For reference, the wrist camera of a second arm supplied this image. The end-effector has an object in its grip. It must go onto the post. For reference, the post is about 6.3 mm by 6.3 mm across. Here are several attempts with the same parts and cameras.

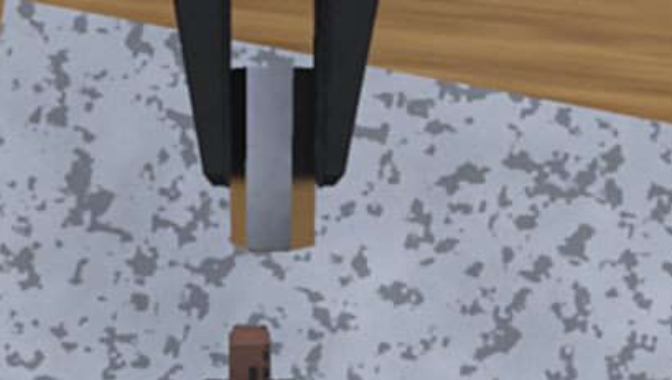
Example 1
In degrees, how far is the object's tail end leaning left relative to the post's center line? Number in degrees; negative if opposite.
0

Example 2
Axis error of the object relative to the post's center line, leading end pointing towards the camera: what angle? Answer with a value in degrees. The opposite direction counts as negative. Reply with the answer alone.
+3
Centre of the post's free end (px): (249, 328)

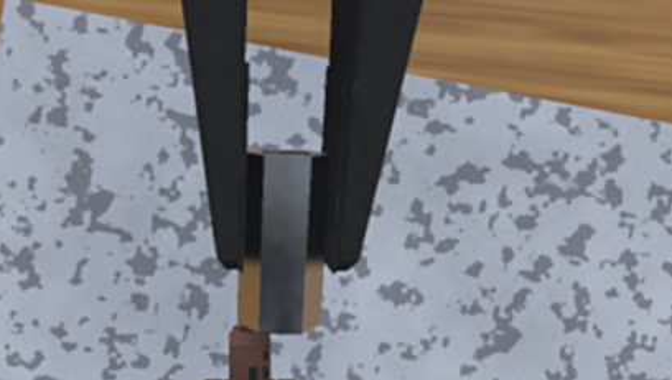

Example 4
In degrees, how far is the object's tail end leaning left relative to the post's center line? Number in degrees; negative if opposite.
-2

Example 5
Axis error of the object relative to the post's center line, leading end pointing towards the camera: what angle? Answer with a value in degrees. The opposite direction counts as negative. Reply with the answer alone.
+1
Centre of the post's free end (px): (249, 328)

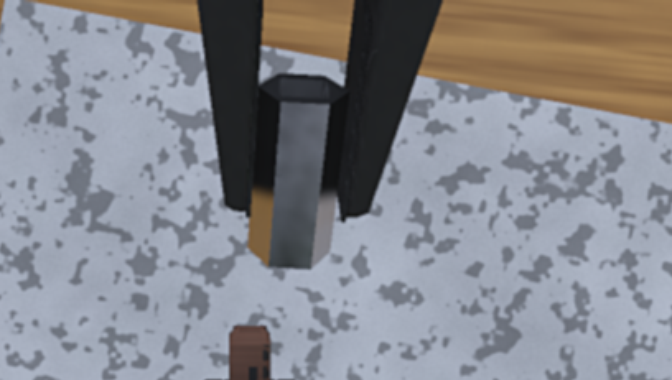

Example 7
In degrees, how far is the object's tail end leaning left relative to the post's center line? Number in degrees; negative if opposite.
-4

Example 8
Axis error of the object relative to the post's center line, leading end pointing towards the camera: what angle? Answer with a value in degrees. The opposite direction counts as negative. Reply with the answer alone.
-18
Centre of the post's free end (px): (249, 328)

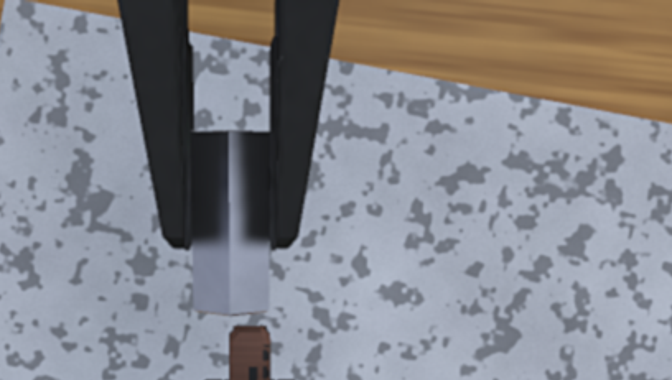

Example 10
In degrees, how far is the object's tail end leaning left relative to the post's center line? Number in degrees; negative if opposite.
0

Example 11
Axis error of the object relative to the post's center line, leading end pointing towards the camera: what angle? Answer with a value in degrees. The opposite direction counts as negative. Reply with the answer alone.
+3
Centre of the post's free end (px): (249, 328)

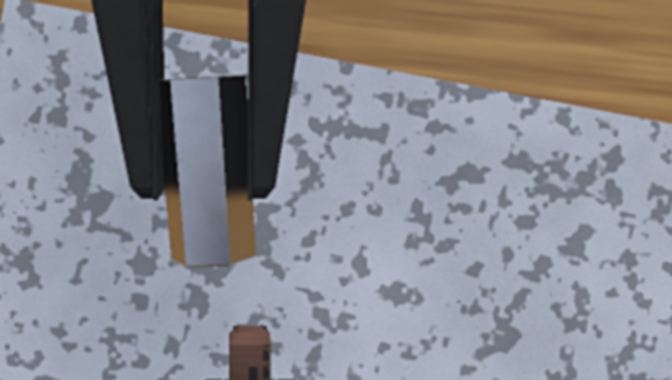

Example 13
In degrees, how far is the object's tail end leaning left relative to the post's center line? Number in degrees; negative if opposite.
+3

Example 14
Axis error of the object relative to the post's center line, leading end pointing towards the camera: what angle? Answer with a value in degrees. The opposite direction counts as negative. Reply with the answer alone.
0
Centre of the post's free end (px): (249, 328)

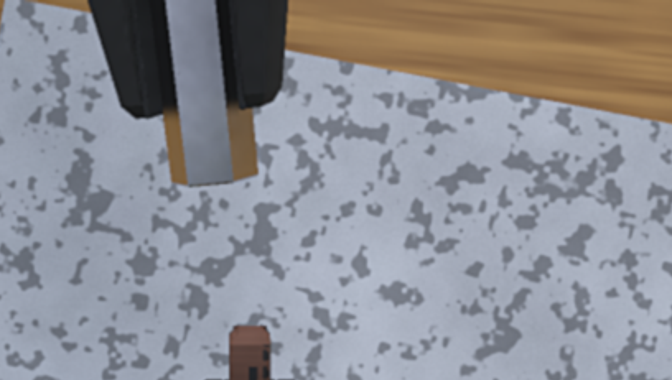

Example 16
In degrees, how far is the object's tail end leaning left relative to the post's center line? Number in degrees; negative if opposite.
+6

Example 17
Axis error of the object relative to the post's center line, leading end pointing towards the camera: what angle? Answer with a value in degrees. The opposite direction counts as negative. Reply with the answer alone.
0
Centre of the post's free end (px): (249, 328)

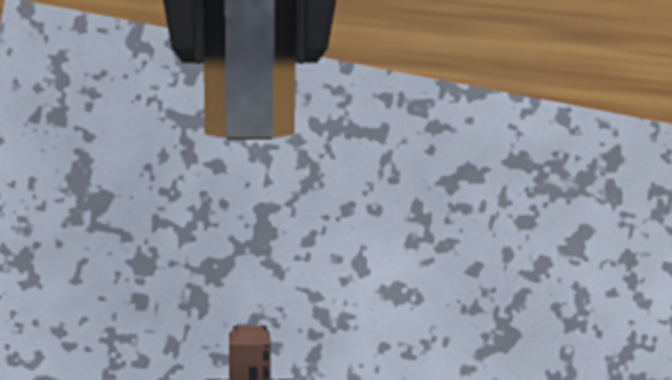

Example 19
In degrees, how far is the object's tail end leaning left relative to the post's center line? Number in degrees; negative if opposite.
0

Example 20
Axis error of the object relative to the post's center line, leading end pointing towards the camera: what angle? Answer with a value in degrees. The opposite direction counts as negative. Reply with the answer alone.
0
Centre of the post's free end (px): (249, 328)

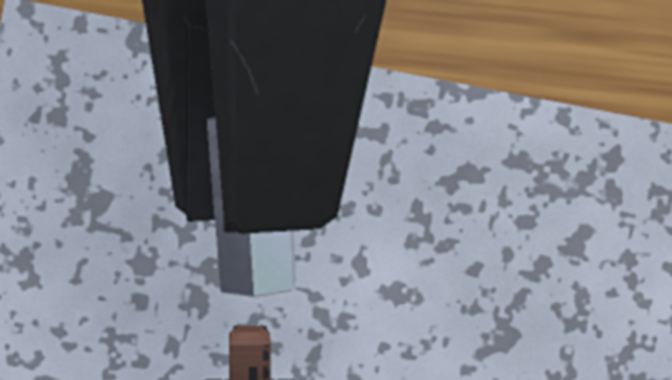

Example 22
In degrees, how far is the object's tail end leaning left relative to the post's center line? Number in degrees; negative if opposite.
+4

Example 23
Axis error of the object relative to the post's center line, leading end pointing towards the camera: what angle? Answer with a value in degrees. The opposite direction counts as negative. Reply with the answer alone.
0
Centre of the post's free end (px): (249, 328)
